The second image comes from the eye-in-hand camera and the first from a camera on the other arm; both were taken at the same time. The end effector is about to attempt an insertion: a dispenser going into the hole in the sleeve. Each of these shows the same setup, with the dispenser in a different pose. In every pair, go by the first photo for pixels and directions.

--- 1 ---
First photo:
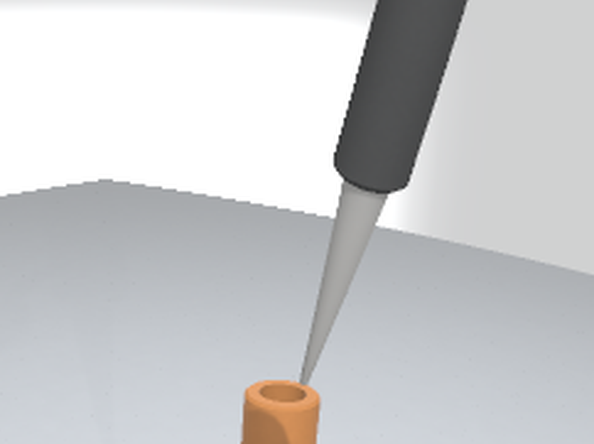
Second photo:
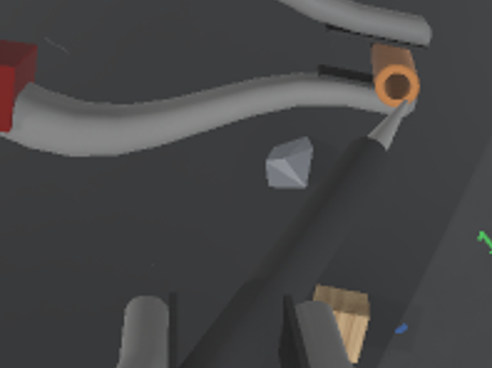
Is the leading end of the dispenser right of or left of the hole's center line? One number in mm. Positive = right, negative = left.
+2.6

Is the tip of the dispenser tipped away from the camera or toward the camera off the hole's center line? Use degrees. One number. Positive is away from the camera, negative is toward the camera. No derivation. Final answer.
+15

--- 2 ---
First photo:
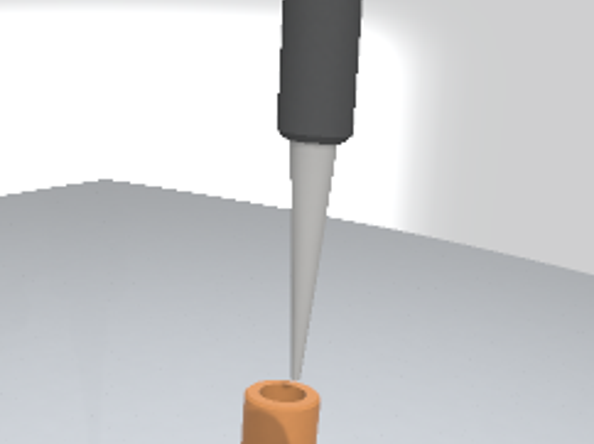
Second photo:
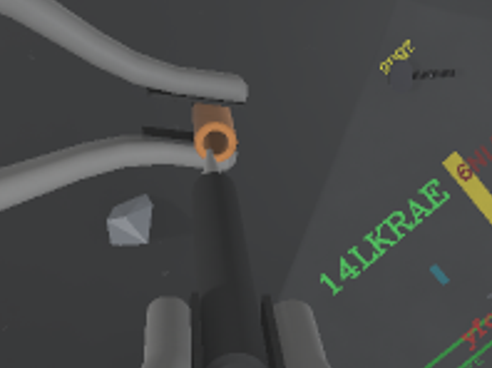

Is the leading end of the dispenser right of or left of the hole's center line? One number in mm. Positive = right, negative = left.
+1.5

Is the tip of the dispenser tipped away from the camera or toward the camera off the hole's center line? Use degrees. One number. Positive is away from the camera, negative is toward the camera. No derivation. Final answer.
0

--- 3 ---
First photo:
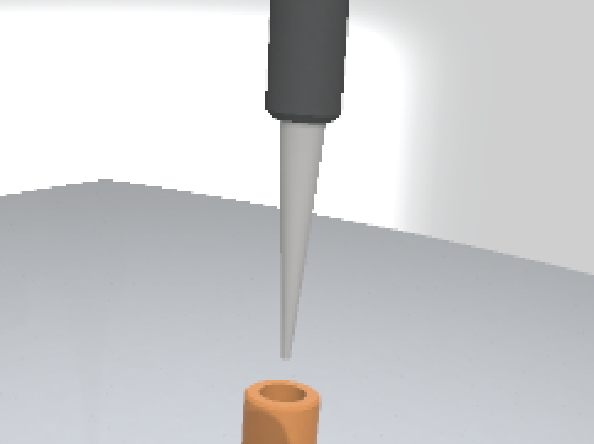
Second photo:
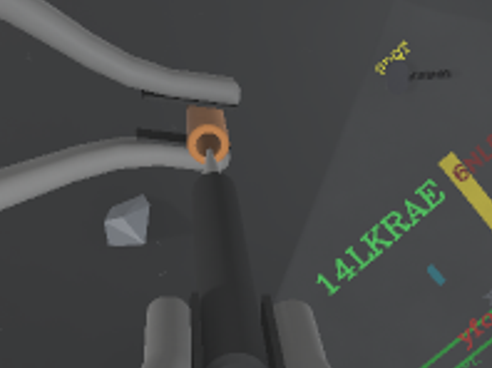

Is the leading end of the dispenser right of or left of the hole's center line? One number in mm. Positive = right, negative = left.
0.0

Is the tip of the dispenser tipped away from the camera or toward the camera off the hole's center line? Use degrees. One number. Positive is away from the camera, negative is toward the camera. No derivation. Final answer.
0
